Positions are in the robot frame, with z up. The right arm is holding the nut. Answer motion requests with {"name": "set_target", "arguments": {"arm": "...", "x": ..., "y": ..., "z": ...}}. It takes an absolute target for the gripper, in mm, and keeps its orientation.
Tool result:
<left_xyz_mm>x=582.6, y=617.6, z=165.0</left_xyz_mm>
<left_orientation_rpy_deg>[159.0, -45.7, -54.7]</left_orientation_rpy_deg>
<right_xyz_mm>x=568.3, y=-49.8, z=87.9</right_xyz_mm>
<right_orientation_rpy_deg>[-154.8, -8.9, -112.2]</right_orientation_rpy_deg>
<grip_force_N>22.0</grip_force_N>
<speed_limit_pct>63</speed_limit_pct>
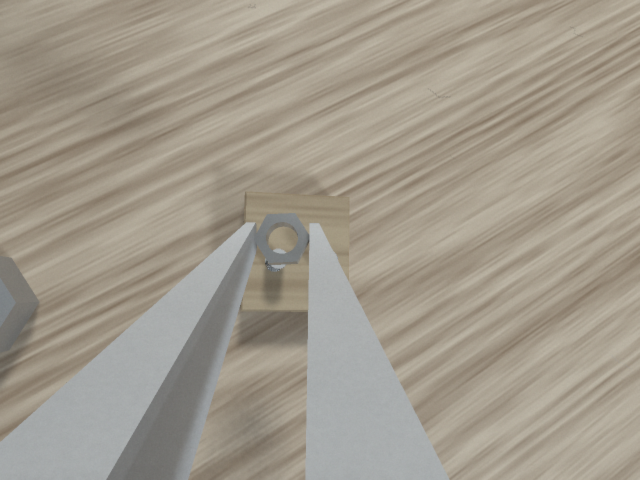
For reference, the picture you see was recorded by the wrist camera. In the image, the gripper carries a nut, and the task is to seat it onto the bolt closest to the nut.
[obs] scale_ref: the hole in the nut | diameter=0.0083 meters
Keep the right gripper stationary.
{"name": "set_target", "arguments": {"arm": "right", "x": 568.3, "y": -49.8, "z": 87.9}}
